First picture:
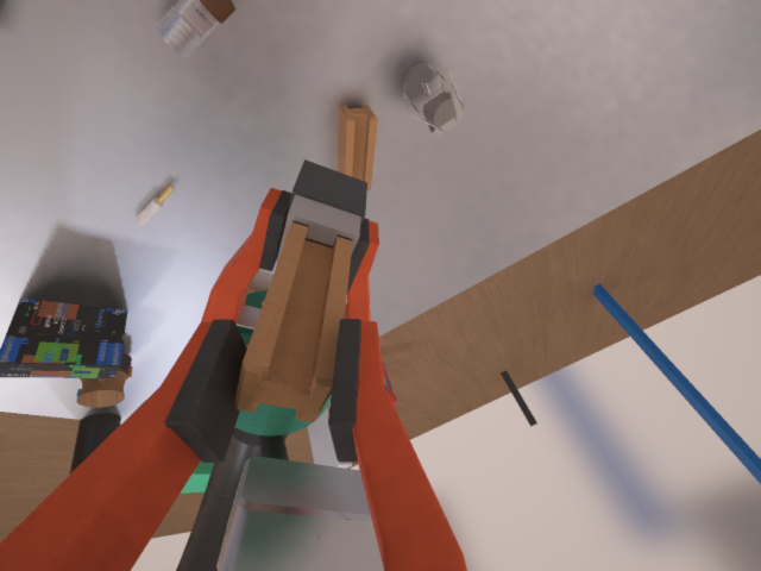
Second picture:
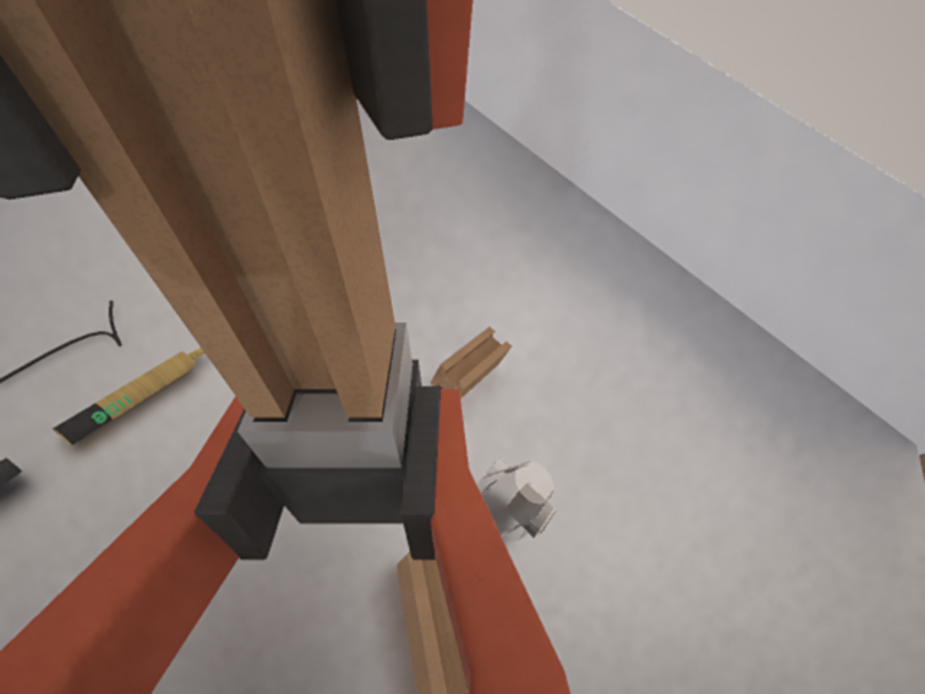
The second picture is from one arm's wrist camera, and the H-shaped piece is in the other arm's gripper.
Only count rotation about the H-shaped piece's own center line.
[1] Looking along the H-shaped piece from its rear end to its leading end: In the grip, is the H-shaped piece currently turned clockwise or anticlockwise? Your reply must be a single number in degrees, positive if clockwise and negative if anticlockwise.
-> 22
